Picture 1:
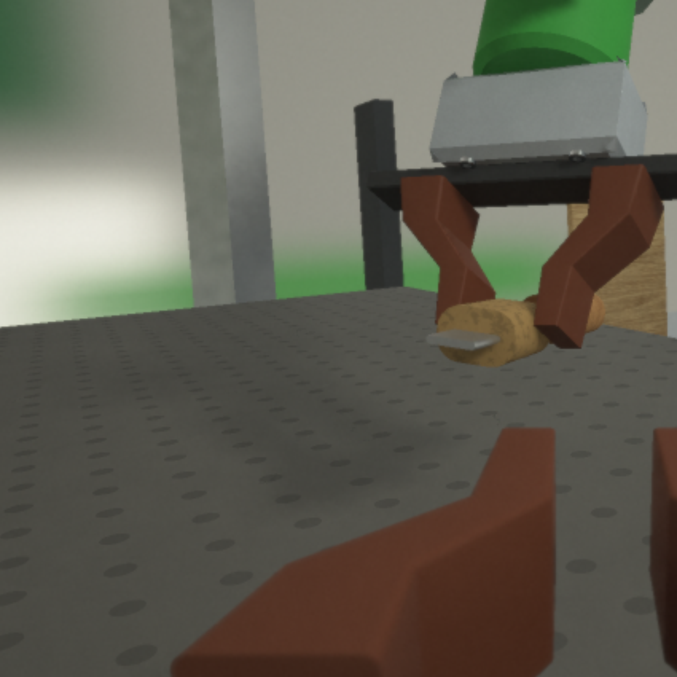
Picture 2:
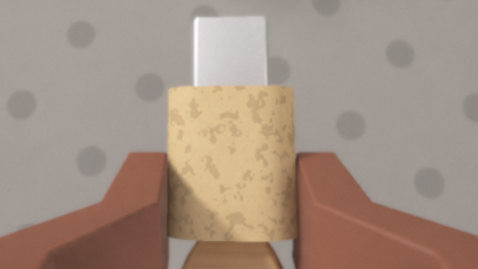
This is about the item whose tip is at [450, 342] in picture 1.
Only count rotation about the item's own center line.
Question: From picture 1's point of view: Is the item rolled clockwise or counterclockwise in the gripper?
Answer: Clockwise
